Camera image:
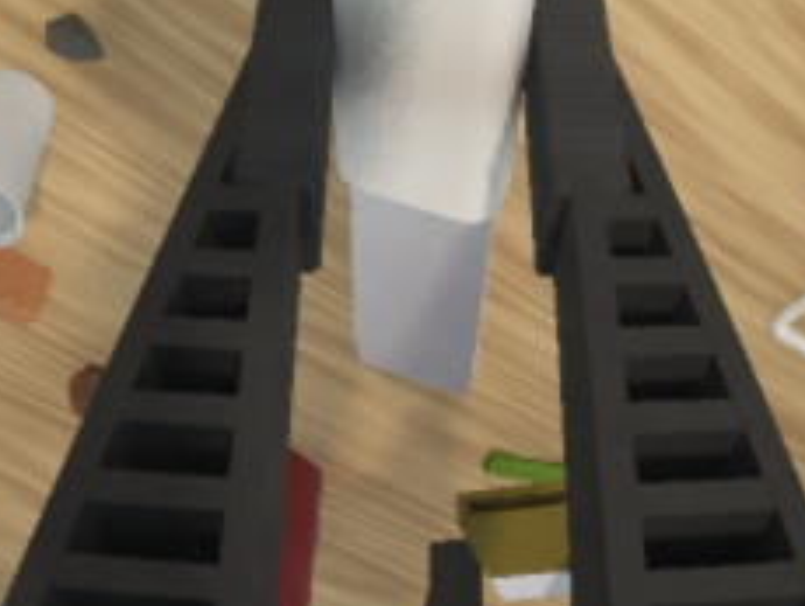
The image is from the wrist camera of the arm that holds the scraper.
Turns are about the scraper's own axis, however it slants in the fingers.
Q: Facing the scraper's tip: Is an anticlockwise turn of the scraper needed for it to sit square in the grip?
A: No

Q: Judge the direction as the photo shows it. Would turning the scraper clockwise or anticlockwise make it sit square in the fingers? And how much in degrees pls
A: Anticlockwise, 20.6 degrees

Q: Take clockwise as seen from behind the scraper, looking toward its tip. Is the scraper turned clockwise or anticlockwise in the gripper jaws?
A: Clockwise

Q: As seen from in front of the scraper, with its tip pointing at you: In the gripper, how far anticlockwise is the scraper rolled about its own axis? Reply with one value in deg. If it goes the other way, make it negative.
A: 20.6
